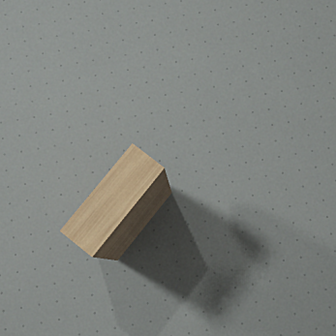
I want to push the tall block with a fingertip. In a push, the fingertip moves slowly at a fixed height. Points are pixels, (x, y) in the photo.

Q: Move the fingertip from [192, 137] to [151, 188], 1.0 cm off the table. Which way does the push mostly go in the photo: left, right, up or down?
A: down

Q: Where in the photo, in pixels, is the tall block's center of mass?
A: [124, 208]

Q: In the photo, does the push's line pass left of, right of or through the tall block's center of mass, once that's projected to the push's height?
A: Through it

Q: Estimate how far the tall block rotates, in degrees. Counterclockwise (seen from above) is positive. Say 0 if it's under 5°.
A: 0
